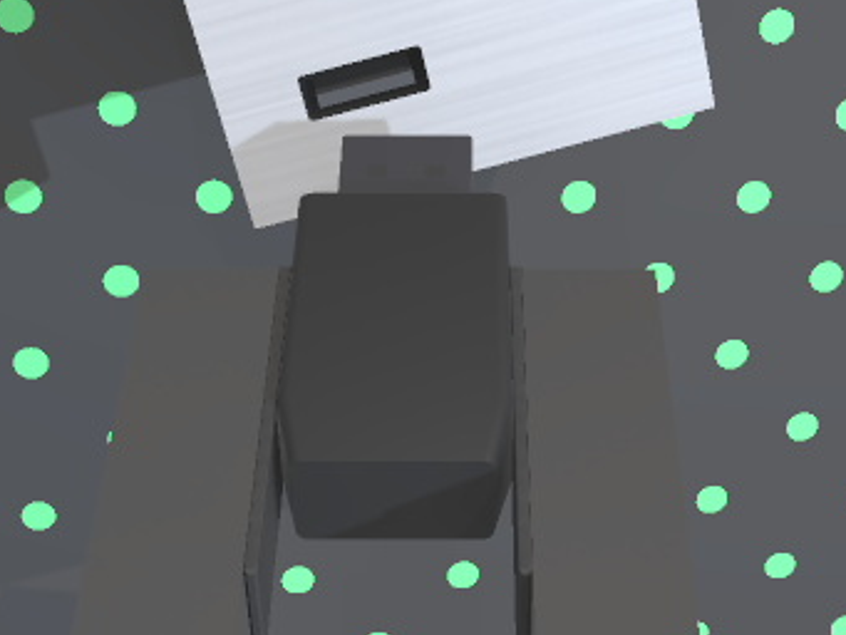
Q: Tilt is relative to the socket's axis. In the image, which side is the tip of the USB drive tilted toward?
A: Right
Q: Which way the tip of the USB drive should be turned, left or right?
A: It should be turned to the left.
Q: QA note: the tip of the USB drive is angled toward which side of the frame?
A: Right
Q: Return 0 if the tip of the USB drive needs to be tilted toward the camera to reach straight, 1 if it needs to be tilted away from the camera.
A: 1
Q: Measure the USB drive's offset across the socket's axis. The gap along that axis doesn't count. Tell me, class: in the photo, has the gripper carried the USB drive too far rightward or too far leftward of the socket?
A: It has carried it too far rightward.
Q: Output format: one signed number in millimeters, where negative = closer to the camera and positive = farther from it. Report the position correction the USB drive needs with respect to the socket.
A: -4
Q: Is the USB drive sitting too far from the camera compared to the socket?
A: Yes
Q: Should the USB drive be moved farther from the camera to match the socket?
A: No
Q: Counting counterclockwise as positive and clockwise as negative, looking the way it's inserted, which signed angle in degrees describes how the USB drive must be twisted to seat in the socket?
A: 11.8°
